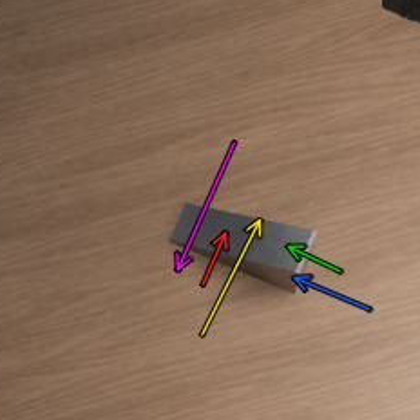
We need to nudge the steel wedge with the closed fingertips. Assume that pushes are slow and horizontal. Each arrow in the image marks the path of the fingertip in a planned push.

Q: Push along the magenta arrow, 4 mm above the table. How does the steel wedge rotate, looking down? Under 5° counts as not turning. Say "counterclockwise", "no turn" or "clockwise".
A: counterclockwise
